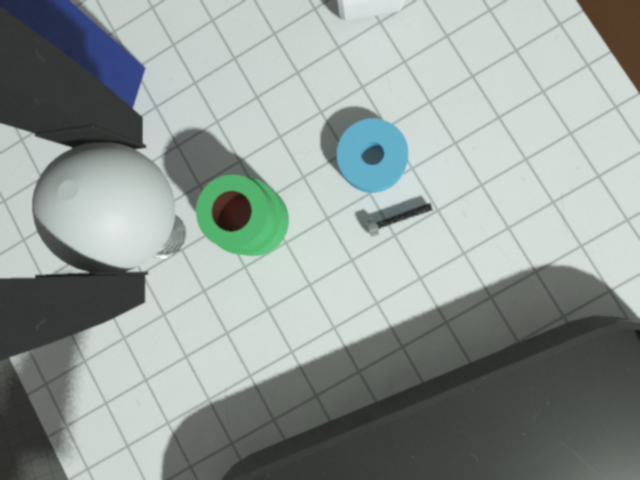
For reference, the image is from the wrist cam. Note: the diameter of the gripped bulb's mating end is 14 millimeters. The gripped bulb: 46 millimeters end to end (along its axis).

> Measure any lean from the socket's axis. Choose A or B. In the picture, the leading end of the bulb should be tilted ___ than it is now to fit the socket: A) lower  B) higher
B

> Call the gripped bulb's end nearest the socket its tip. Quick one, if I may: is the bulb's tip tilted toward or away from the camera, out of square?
Toward

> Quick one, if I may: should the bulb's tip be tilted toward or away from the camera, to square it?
Away

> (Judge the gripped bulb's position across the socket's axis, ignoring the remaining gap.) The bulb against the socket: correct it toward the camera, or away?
toward the camera

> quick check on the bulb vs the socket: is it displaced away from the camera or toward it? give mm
away from the camera, 4.1 mm

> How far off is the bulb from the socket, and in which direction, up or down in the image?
13.7 mm down
